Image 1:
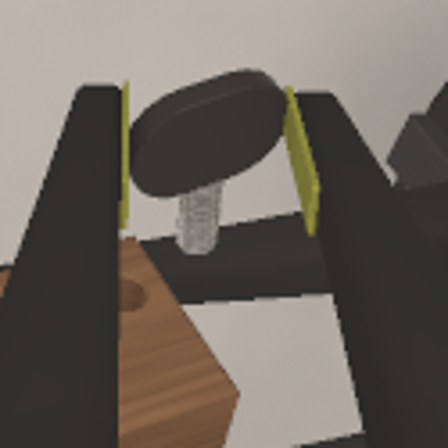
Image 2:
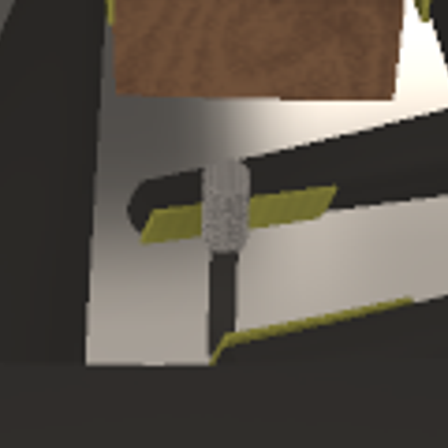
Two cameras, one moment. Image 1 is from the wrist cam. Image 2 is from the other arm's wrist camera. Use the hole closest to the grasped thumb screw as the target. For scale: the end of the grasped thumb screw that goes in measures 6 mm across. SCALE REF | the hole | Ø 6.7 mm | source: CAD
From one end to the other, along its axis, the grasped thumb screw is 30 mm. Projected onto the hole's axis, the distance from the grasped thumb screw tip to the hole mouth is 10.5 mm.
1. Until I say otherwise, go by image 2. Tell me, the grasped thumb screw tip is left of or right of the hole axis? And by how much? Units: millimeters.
2.4 mm right

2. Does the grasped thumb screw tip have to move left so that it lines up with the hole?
Yes

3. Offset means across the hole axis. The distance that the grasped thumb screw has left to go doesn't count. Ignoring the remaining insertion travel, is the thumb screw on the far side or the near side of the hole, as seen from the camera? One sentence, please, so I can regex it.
It is on the near side.

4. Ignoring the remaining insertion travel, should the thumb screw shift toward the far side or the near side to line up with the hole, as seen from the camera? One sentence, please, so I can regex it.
It should shift toward the far side.

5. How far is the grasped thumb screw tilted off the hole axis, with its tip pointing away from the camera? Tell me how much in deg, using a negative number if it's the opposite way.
-6

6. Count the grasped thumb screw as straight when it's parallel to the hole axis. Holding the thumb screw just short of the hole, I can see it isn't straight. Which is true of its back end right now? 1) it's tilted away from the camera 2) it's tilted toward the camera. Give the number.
1
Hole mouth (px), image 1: [124, 292]
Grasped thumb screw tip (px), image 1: [196, 240]
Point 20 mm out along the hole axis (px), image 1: [141, 197]
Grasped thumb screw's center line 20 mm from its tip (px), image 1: [206, 143]
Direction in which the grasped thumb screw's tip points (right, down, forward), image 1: [-0.05, 0.76, 0.65]
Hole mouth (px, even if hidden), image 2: [209, 63]
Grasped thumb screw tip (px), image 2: [226, 175]
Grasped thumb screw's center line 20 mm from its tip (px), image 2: [224, 266]
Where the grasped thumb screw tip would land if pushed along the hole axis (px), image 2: [228, 114]
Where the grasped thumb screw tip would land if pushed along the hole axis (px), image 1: [185, 288]
